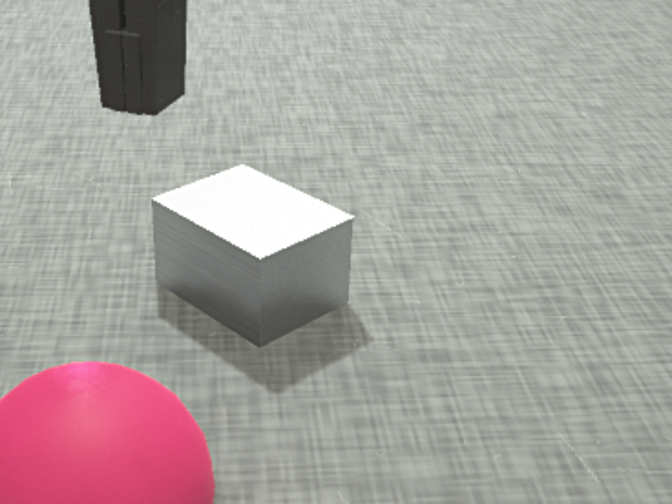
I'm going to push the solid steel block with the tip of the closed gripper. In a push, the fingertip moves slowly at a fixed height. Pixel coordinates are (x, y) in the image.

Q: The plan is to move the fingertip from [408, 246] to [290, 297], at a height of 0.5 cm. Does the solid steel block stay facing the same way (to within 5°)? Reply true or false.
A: false
